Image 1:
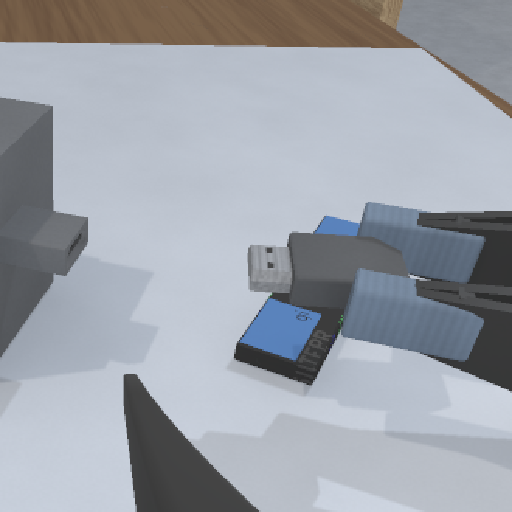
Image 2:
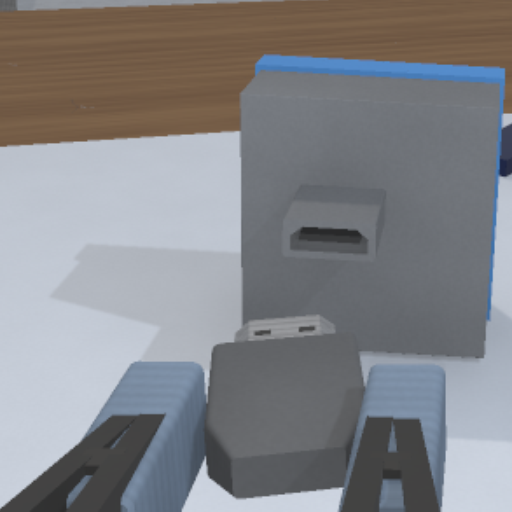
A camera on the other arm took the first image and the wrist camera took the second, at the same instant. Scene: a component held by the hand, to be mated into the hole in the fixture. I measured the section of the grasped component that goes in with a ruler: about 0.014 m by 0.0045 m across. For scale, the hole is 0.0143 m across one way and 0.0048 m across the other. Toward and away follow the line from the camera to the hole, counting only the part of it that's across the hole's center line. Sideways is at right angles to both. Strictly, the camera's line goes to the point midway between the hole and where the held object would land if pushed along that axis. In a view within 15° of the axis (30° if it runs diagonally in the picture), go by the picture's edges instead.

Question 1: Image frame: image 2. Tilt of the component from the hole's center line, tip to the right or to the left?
left
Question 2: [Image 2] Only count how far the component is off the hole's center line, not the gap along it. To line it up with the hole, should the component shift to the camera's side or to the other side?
the other side
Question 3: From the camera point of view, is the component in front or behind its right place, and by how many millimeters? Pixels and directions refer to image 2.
In front, 3.9 mm
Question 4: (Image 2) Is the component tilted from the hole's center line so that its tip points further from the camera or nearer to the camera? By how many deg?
further, 5°
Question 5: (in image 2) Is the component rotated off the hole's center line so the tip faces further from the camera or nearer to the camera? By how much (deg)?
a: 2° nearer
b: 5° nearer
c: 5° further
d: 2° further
c
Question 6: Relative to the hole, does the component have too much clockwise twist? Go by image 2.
No.
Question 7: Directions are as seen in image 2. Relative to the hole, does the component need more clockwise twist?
Yes.
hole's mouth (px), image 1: [77, 246]
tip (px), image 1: [249, 264]
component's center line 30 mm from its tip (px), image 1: [383, 273]
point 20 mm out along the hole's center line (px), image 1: [156, 262]
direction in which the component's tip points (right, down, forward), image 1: [-0.99, -0.08, 0.07]
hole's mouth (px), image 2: [329, 240]
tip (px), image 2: [285, 331]
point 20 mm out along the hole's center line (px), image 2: [310, 289]
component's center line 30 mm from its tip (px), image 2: [289, 451]
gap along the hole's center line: 41.6 mm
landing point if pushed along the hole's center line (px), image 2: [329, 219]
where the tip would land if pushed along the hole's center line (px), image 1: [77, 231]
